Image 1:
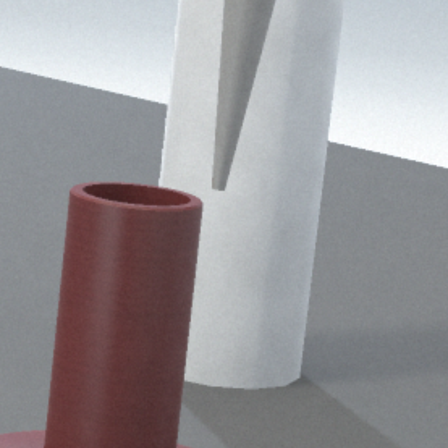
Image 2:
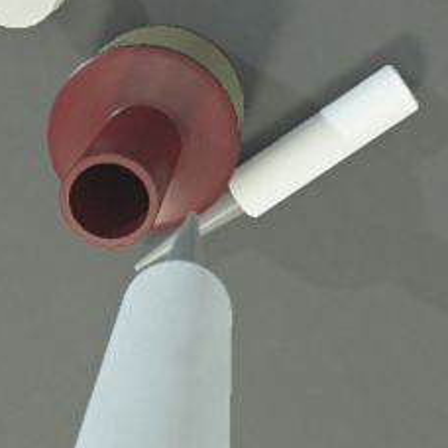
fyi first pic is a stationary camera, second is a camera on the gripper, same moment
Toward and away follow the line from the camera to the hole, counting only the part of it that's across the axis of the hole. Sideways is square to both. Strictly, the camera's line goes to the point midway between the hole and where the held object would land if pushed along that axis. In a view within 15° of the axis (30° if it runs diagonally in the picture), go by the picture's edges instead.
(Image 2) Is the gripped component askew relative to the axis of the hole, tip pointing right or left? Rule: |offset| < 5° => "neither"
neither
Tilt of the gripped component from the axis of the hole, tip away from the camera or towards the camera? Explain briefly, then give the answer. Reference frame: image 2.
If it were straight, the gripped component would be seen about 22° from end-on
It's seen about 20° from end-on
Its back end leans 22 - 20 = 2° towards the camera, so its tip points away from the camera
=> away
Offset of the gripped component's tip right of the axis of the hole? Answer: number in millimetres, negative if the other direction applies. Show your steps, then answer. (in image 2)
Tip at (192, 215), hole at (109, 201)
Gap along the axis ≈ 4.8 mm
Pushed straight in, it lands at (194, 208)
Its miss has a component of 81.7 px right
Scale that way ≈ 4.47 px/mm
Offset = 81.7 / 4.47 = 18.3 mm
=> 18.3
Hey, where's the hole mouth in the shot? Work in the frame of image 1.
(136, 194)
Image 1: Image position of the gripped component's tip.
(218, 189)
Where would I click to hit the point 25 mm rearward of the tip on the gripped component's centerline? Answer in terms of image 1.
(243, 36)
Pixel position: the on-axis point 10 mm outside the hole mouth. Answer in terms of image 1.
(143, 135)
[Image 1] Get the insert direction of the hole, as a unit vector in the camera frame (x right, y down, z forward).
[-0.10, 0.98, 0.15]
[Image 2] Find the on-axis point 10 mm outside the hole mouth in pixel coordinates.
(99, 217)
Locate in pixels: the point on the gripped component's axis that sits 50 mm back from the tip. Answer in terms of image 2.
(175, 323)
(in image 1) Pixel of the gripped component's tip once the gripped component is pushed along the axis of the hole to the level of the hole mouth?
(214, 218)
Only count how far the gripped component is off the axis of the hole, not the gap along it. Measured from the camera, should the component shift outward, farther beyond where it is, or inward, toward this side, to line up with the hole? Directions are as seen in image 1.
Outward
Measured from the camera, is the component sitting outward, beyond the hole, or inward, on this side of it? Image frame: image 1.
Inward
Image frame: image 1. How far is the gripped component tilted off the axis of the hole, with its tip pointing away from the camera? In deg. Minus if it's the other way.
0
